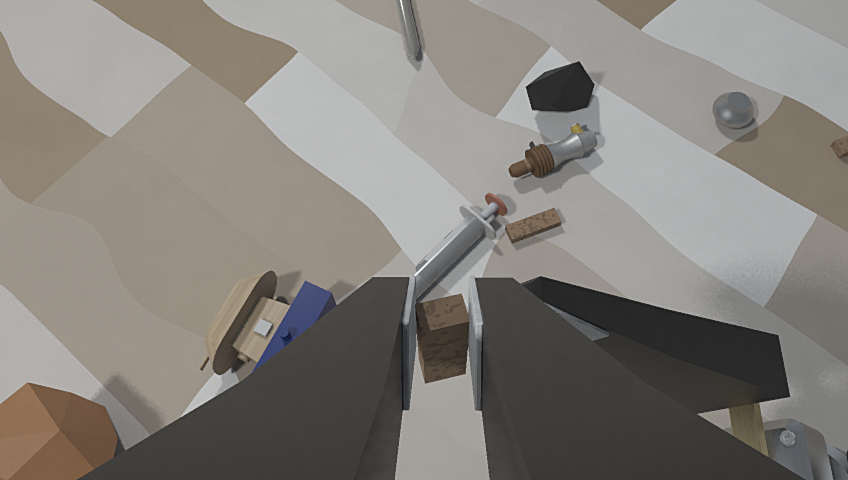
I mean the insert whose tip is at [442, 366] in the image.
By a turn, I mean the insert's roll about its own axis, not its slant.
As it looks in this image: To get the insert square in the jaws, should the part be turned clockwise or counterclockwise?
Clockwise
